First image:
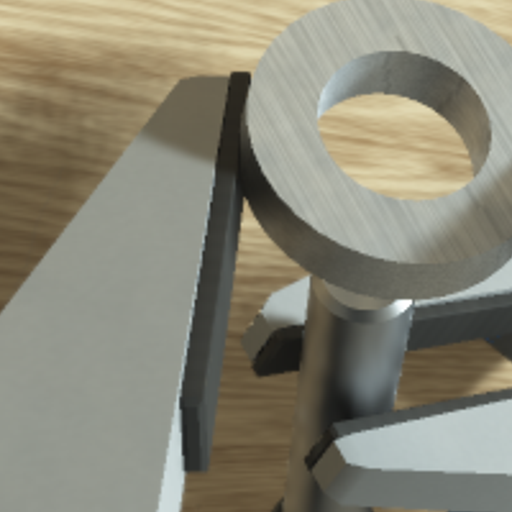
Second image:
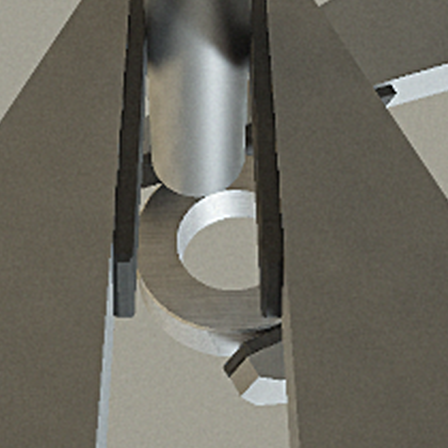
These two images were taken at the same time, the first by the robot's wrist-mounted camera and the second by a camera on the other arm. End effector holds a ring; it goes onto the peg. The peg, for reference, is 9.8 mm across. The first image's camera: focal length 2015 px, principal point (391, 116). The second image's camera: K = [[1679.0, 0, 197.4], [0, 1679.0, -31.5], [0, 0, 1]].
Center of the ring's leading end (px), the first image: (389, 165)
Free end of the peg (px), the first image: (365, 271)
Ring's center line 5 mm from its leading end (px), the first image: (402, 131)
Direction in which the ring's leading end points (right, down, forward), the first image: [-0.20, 0.54, 0.82]
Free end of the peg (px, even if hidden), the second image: (197, 159)
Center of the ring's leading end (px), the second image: (233, 239)
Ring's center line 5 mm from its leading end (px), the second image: (236, 260)
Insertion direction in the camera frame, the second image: [0.00, -0.57, -0.82]
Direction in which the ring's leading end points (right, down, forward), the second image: [-0.08, -0.63, -0.77]
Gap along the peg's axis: 24 mm
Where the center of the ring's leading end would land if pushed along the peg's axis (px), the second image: (237, 138)
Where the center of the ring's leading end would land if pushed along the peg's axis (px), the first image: (363, 318)
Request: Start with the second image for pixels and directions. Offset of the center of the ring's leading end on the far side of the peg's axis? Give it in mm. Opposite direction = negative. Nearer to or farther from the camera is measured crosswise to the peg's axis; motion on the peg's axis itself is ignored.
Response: 3
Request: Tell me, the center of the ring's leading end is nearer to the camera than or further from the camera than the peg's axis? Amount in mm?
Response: 3 mm further
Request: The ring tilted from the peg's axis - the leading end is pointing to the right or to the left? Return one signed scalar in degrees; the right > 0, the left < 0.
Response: -5
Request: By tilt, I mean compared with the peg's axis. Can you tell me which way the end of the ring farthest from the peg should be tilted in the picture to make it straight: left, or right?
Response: Left
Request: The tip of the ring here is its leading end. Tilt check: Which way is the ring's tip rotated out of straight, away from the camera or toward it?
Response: The tip is rotated 4° away from the camera.
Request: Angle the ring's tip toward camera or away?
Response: toward
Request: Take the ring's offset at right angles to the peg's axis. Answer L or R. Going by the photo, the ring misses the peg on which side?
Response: R
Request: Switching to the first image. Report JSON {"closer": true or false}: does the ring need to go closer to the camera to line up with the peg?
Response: {"closer": false}
